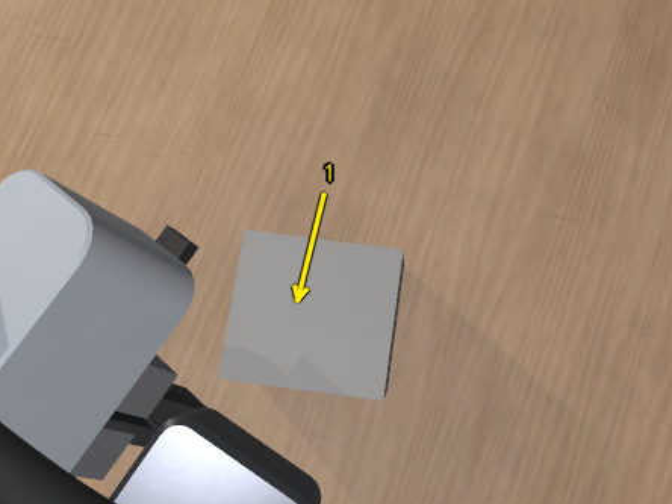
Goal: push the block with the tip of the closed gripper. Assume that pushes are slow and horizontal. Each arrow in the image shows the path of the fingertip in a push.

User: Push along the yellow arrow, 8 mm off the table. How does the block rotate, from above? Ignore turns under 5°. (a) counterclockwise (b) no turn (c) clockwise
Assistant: a
